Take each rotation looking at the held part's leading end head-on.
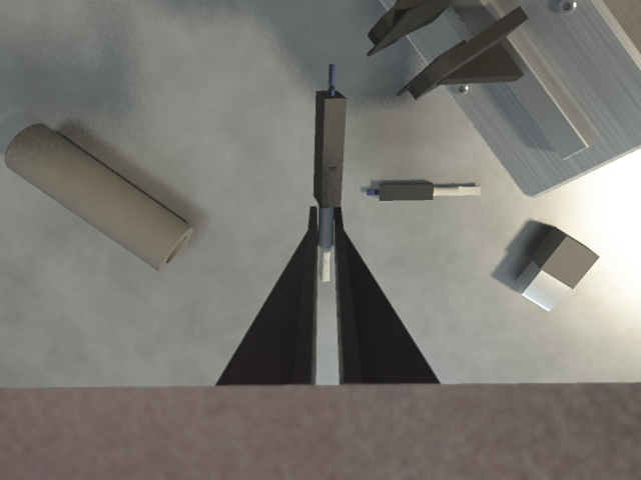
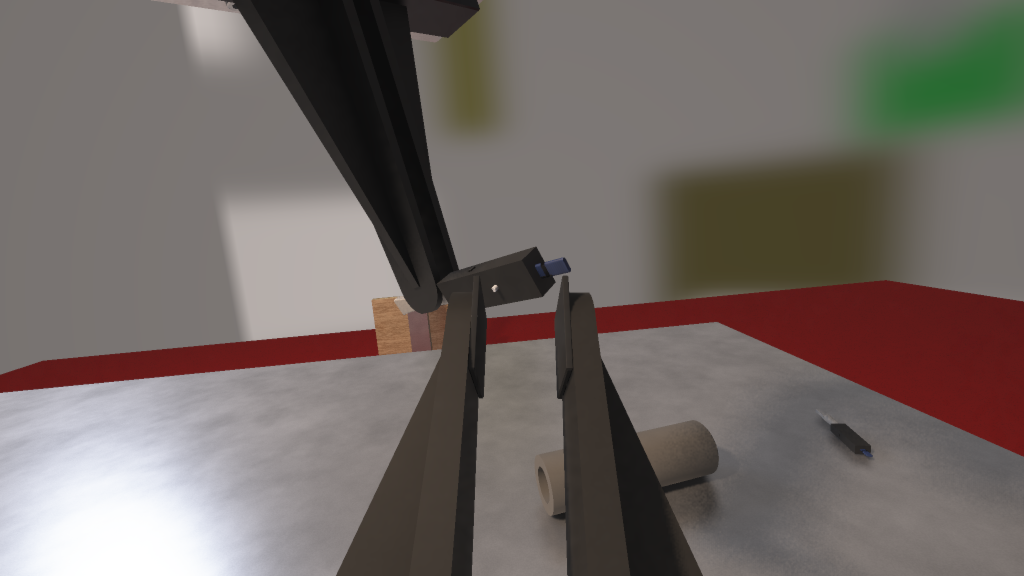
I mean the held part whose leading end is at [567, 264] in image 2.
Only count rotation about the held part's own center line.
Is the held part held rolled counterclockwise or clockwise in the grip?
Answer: counterclockwise
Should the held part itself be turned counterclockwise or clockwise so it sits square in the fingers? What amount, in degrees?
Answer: 15° clockwise
